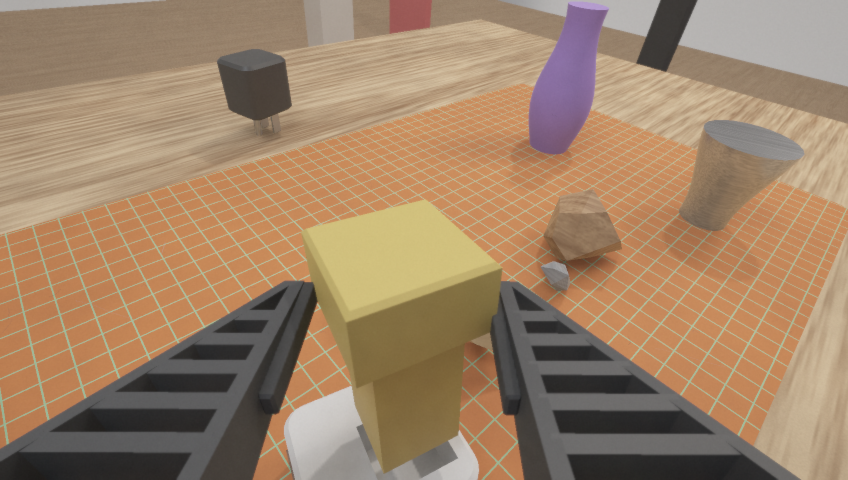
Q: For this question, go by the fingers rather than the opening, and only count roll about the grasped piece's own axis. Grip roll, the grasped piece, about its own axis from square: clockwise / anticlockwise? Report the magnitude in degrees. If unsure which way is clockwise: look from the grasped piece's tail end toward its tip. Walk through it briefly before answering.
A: Across its tip, its midline runs from x=370, y=437 to x=437, y=405
Square in the fingers, that would run from x=367, y=420 to x=442, y=421
So it's rolled about 28° anticlockwise
=> 28° anticlockwise

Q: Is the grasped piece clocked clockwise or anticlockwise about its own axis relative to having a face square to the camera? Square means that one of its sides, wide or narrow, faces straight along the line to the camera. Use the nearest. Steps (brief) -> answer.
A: Across its tip, its midline runs from x=370, y=437 to x=437, y=405
Square to the camera, that would run from x=367, y=424 to x=441, y=417
So it's rolled about 22° anticlockwise
=> anticlockwise
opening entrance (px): x=405, y=442
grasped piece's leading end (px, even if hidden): x=404, y=420
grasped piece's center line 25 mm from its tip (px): x=401, y=357
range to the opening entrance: 12.6 cm
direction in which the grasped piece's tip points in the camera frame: [0.00, 0.83, 0.55]
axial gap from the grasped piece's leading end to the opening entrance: 9.9 mm
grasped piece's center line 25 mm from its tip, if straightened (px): x=402, y=357
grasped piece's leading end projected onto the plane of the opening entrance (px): x=405, y=441
